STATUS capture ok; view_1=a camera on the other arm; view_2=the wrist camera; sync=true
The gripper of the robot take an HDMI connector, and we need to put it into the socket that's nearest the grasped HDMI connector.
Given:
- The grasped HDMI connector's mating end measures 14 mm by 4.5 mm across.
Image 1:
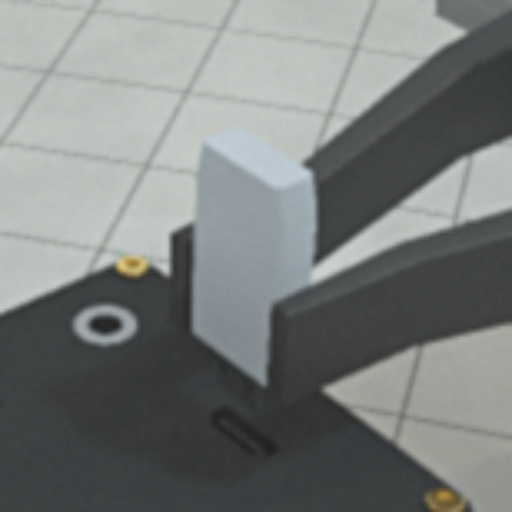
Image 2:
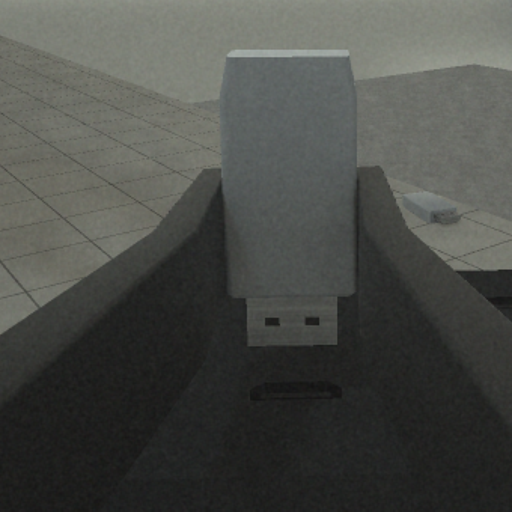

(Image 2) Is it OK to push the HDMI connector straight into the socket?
Yes. It's lined up and straight, so push it straight in.
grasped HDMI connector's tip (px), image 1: (245, 393)
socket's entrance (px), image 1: (242, 432)
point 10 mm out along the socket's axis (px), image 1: (244, 387)
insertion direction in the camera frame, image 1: [0.05, 0.77, 0.63]
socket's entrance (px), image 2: (295, 390)
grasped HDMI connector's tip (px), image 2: (293, 340)
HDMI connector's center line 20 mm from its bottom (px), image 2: (291, 219)
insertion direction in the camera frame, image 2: [0.01, 0.98, 0.17]
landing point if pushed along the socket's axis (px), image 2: (294, 390)
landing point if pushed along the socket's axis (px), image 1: (242, 433)
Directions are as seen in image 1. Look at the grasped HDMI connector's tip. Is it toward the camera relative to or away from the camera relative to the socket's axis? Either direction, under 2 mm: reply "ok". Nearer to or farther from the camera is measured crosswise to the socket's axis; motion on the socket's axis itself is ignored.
ok
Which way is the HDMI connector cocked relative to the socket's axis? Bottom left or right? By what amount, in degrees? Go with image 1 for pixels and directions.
0°
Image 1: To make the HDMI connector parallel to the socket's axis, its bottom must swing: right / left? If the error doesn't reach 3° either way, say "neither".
neither
